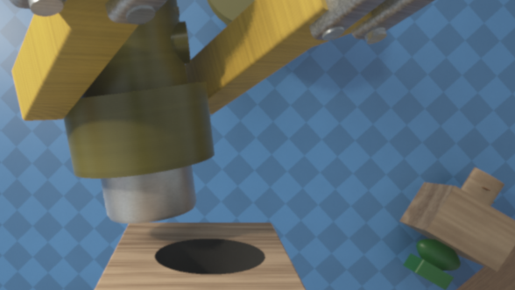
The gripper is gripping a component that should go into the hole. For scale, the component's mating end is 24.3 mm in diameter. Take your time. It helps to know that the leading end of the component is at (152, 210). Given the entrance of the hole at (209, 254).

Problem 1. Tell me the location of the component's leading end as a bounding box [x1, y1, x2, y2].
[110, 199, 194, 223]
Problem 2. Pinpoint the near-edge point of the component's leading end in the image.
(150, 222)
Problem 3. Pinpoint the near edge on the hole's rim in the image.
(213, 274)
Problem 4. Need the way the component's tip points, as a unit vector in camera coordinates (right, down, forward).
[0.13, 0.96, 0.26]
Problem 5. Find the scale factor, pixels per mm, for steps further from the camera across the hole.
1.3
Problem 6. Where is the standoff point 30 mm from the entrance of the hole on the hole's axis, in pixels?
(210, 134)
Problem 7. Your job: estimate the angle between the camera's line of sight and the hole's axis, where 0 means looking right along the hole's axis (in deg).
71
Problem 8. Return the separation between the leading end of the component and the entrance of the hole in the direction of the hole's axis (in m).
0.008
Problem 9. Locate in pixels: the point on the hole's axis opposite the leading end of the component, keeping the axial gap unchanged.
(210, 222)
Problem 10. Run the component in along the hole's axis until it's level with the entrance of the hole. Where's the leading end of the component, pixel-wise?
(153, 240)
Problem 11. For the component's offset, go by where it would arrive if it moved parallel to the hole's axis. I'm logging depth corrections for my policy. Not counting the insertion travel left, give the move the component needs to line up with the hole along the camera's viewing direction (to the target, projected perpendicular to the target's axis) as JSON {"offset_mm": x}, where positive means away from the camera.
{"offset_mm": -13}
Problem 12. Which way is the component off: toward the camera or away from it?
Away from the camera, 13 mm.
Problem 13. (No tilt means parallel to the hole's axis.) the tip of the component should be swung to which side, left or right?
left
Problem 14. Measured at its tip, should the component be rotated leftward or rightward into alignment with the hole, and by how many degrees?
Leftward, 7°
